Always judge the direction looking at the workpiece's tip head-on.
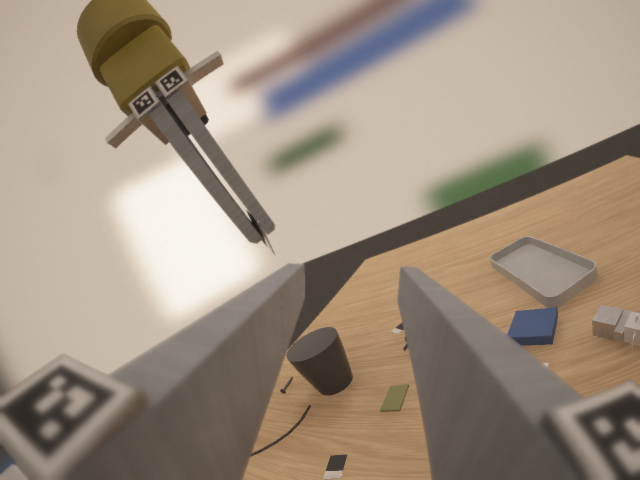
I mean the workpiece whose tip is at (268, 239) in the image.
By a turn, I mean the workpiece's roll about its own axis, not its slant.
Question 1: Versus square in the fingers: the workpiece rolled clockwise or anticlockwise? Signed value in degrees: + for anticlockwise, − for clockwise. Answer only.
-13
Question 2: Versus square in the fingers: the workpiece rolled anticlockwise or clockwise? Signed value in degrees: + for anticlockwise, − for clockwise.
-13
